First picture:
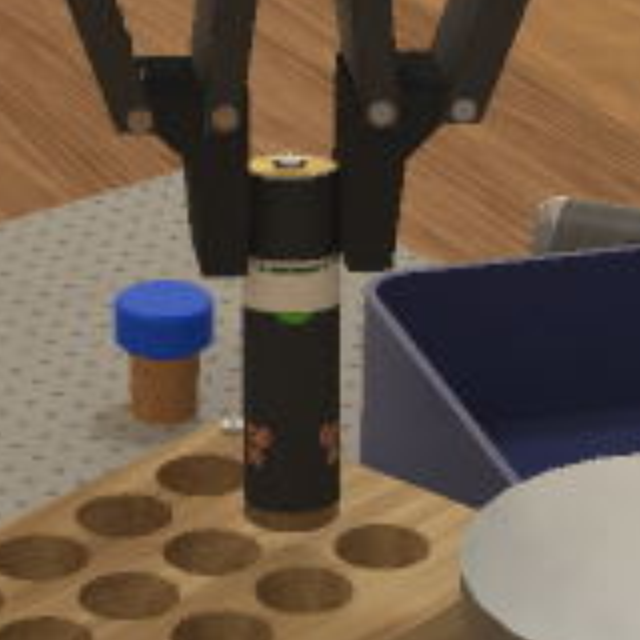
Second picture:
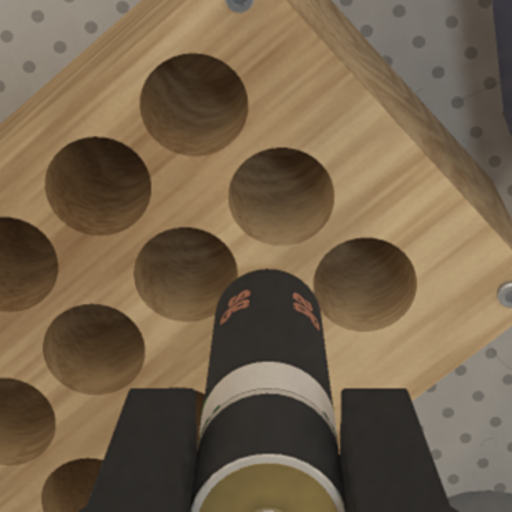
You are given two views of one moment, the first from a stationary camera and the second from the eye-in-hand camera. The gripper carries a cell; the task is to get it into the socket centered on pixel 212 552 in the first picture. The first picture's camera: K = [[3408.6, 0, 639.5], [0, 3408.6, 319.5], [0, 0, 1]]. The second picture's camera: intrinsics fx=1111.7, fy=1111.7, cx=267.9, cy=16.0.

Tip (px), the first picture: (292, 499)
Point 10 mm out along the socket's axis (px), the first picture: (212, 505)
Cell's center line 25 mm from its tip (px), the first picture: (291, 373)
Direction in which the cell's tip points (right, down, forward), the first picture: [-0.02, 0.96, 0.26]
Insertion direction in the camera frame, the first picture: [-0.06, 0.91, 0.41]
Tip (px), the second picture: (268, 319)
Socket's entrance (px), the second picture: (185, 275)
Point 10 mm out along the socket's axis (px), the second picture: (181, 302)
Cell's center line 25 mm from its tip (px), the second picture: (268, 382)
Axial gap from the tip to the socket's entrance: 11 mm
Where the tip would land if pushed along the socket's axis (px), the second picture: (268, 286)
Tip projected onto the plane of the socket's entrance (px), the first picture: (291, 553)
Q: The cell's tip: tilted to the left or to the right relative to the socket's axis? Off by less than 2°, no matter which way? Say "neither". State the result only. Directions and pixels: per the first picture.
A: neither
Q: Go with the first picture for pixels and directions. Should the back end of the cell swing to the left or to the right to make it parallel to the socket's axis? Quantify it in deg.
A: Right, 1°
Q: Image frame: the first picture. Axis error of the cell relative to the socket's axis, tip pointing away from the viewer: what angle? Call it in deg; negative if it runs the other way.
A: -9
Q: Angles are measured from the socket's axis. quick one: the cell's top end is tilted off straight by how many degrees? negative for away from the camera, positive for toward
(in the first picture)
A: -9°
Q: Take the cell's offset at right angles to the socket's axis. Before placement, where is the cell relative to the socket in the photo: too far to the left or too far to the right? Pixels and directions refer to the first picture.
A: It's too far to the right.
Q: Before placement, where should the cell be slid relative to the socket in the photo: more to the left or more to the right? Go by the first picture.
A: It should be slid more to the left.
